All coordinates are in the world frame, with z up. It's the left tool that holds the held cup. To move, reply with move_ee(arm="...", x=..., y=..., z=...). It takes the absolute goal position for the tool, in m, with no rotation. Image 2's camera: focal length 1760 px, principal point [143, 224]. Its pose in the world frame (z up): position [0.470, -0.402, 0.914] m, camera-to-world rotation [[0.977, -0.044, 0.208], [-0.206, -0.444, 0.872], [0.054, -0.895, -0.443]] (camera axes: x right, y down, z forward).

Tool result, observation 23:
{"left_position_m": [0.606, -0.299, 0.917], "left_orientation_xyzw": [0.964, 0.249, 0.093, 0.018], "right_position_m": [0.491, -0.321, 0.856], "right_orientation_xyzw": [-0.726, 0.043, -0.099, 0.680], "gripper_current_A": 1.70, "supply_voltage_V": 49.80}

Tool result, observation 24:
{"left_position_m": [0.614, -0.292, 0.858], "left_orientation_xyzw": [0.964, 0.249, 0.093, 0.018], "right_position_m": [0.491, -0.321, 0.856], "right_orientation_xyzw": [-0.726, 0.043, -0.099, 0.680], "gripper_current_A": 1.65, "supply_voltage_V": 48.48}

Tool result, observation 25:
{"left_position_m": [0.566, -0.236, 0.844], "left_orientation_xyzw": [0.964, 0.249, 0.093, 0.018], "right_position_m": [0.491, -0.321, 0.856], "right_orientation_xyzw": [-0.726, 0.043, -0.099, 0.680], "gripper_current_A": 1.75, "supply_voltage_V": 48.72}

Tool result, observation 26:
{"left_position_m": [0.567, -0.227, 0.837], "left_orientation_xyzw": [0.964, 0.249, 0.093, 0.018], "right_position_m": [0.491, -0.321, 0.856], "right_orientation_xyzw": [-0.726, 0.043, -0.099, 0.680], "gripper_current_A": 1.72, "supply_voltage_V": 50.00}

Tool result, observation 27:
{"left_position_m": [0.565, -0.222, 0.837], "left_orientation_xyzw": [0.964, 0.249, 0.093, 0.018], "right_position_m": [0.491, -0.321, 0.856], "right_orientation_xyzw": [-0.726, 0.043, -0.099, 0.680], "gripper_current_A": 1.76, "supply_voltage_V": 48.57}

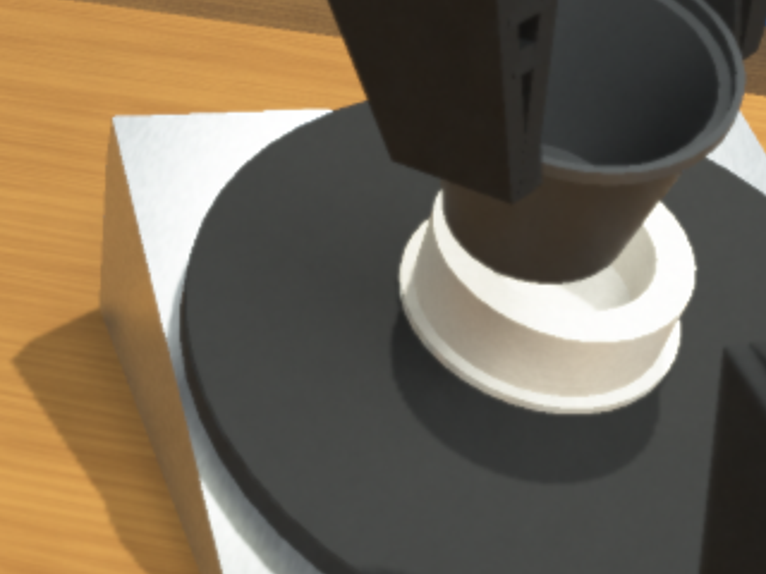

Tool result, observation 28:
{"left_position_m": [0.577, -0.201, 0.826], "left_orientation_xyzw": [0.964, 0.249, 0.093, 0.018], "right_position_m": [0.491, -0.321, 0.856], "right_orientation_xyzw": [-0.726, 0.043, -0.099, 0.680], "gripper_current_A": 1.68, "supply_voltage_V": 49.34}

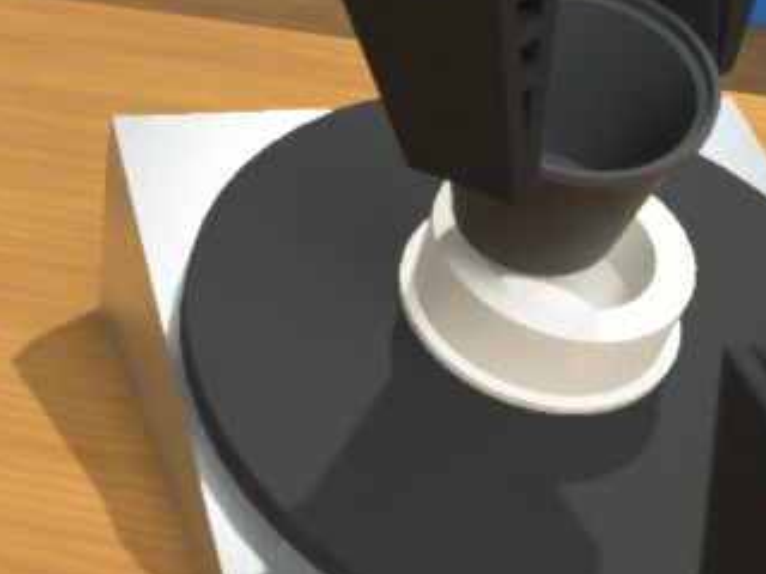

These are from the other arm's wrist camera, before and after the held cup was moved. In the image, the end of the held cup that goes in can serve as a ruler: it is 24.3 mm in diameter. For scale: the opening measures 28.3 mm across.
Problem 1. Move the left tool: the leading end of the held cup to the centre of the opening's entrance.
move_ee(arm="left", x=0.584, y=-0.199, z=0.820)

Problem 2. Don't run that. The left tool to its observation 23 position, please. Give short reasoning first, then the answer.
Now at [0.577, -0.201, 0.826]
Move by [0.029, -0.098, 0.091]
x: 0.577 + 0.029 = 0.606
y: -0.201 - 0.098 = -0.299
z: 0.826 + 0.091 = 0.917
Final answer: move_ee(arm="left", x=0.606, y=-0.299, z=0.917)
